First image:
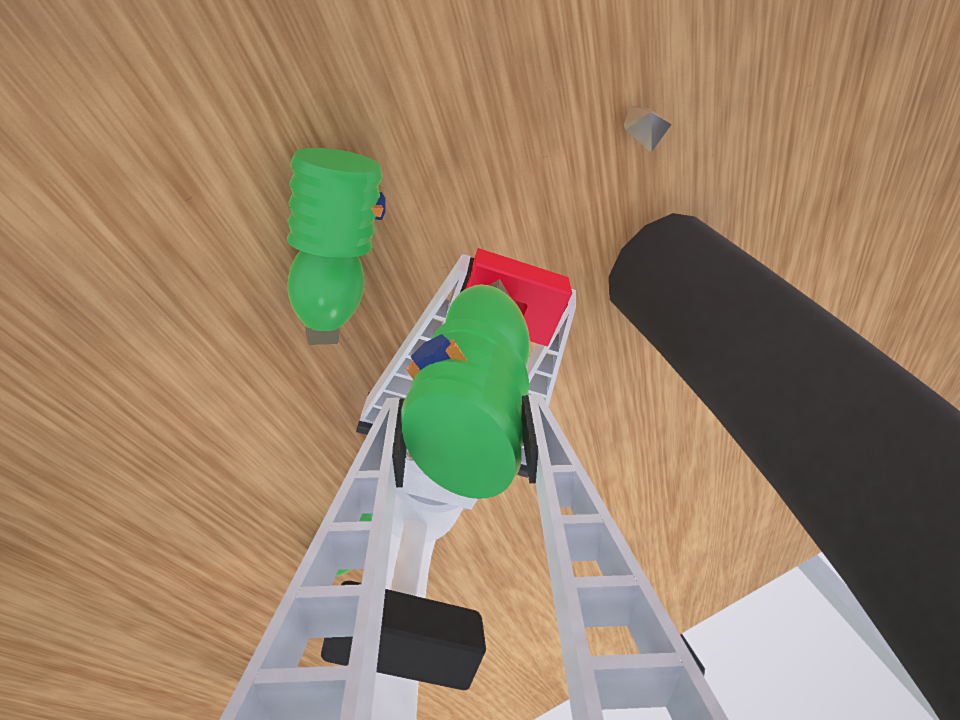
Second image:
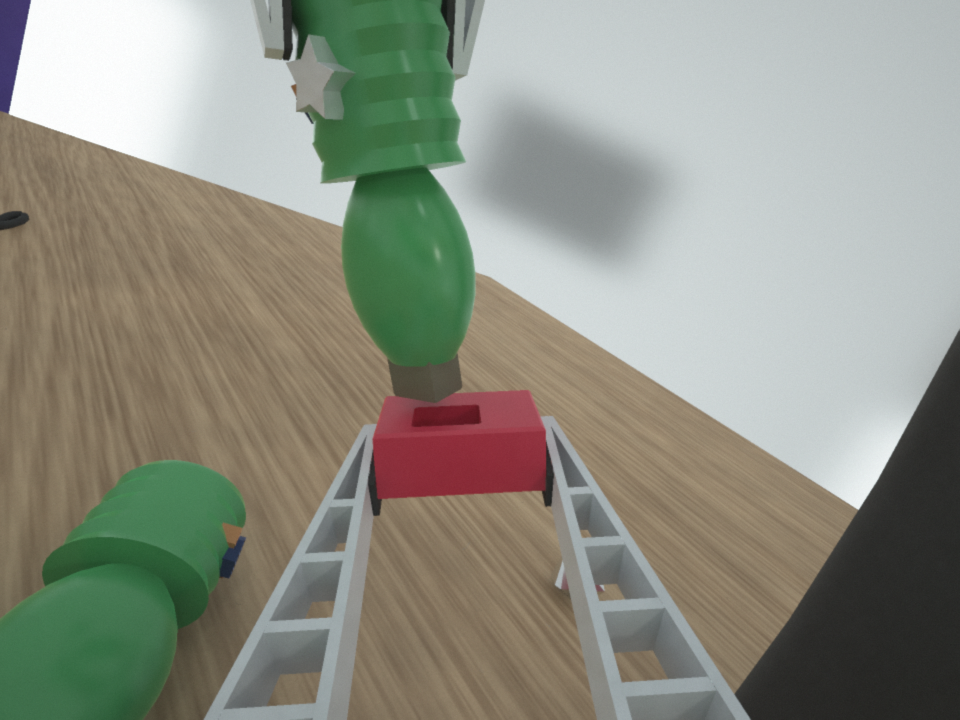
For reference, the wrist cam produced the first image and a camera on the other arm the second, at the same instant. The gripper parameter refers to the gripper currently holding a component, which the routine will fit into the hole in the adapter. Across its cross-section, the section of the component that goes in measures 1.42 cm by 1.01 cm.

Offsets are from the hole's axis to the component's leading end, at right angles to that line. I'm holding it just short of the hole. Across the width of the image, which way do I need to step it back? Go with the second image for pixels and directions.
To the right.
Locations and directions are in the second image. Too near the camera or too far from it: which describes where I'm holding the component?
Too far from it.
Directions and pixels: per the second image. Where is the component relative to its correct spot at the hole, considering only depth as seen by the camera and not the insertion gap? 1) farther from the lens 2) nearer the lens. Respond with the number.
1
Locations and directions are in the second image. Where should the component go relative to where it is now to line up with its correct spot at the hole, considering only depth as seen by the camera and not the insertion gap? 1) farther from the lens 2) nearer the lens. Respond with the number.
2
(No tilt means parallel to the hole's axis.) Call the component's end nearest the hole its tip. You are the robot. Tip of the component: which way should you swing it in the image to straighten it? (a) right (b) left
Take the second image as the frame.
b
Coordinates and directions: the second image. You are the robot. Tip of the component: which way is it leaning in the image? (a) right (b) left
a
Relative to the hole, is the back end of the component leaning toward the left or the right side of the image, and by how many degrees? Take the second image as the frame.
Toward the left side, 5.8 degrees
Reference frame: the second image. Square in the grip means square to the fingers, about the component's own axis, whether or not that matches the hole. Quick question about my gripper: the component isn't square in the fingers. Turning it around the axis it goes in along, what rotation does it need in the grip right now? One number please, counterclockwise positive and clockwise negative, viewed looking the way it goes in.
-31.2°
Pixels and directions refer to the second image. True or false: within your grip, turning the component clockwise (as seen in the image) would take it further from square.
False
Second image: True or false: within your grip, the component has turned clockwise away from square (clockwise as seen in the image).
False
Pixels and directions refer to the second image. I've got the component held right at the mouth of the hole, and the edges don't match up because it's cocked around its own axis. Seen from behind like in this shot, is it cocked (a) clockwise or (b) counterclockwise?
a
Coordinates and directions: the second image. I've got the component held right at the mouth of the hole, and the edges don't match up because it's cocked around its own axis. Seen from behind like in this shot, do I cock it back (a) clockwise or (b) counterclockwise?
b
